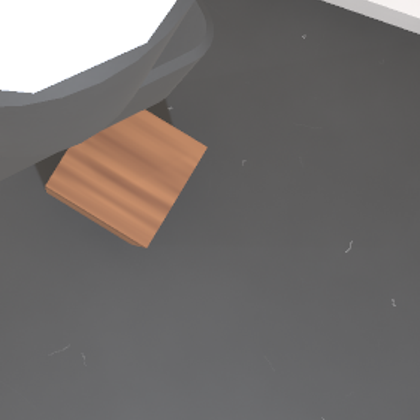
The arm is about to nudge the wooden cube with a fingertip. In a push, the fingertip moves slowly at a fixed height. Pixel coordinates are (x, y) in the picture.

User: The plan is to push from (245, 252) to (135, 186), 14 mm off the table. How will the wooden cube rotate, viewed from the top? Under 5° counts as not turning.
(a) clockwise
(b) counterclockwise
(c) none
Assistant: c
